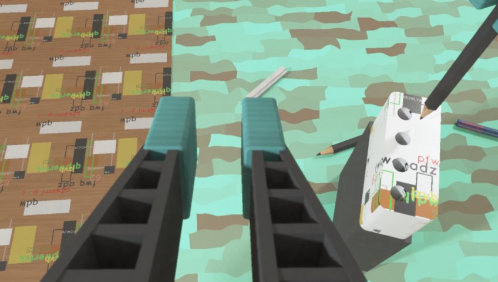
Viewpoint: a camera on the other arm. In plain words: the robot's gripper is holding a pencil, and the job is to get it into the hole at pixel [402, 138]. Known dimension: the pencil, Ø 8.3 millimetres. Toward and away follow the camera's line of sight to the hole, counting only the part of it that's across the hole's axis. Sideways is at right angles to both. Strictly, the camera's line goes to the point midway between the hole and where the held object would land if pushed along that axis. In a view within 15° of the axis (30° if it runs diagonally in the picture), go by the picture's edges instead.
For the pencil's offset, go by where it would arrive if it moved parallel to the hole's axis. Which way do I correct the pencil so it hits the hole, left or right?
left
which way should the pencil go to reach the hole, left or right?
left
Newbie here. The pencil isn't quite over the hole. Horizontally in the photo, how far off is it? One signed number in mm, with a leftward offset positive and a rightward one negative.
-1.1 mm
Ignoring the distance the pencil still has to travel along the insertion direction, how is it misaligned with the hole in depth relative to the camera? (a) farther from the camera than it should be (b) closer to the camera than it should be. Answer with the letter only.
a
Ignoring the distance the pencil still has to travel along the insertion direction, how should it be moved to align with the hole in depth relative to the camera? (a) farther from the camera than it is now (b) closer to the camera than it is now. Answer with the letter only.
b
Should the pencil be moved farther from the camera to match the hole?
No
